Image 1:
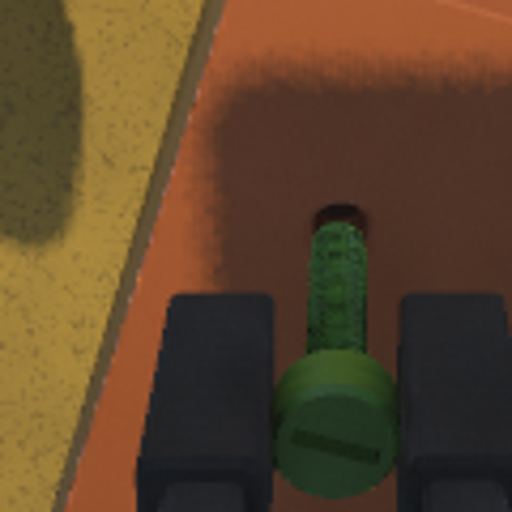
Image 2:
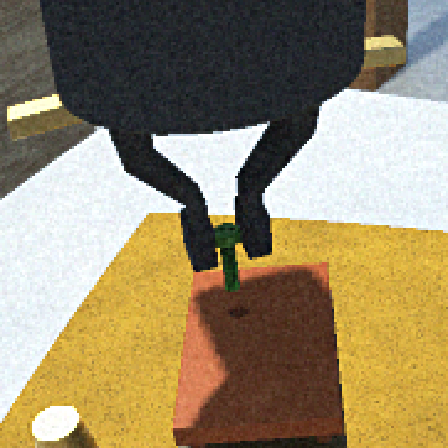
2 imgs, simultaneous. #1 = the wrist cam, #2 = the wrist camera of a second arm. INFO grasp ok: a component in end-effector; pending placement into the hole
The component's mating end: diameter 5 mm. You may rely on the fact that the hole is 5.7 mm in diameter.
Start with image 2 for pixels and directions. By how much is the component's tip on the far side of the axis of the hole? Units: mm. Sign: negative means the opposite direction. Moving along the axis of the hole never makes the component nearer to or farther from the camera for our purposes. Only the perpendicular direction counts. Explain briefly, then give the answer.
Image 2: tip at (232, 287), hole at (238, 311)
Image 1: tip at (338, 245), hole at (340, 234)
Let g be the gap along the axis, d the offset away from image 2's camera, and s the offset to the right in image 2
s ≈ -0.8 mm
In image 2 it looks 7.8 mm out along the axis: 0.81 g + 0.59 d = 7.8
In image 1 it looks 0.9 mm out along the axis: 0.57 g - 0.81 d + 0.14 s = 0.9
Solving: g = 7.0 mm, d = 3.7 mm
=> +3.7
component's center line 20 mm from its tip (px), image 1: (335, 421)
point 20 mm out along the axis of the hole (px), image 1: (338, 393)
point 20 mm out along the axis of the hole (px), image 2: (231, 260)
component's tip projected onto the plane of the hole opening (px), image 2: (235, 304)
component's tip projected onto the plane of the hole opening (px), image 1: (339, 198)

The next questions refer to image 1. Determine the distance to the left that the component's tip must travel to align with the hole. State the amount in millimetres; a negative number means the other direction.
-0.1
